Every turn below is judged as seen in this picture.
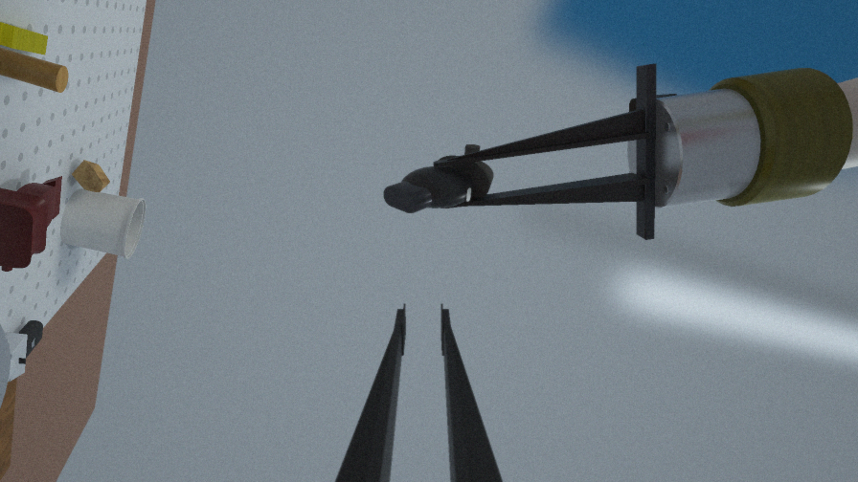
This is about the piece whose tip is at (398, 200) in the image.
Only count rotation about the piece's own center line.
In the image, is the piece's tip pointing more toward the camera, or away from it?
toward

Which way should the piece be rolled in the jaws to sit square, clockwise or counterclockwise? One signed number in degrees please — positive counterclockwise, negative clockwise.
+14.2

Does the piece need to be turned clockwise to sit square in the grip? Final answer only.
no
